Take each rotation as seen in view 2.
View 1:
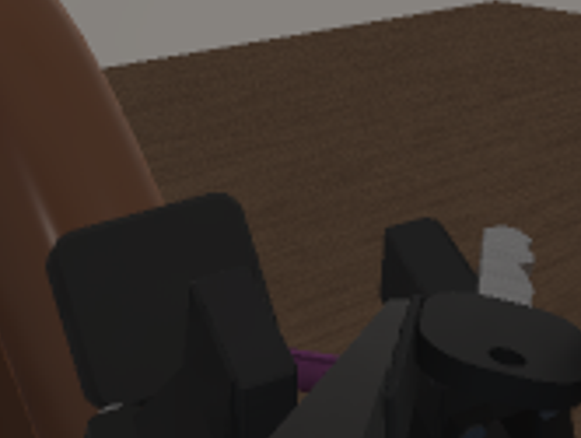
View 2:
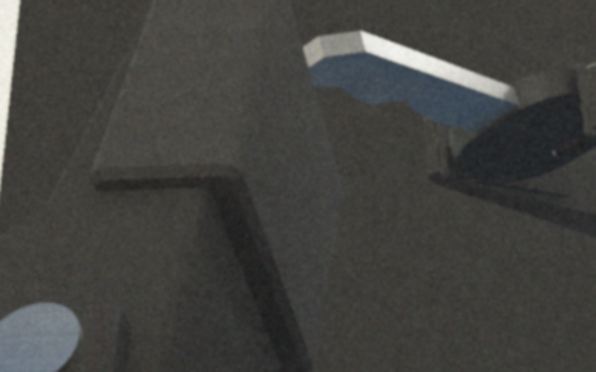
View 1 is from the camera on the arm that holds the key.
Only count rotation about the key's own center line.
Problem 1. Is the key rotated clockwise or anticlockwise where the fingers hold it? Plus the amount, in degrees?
15 degrees anticlockwise
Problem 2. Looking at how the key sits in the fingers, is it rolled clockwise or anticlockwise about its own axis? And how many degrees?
15 degrees anticlockwise
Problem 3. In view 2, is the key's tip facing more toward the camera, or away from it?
Toward
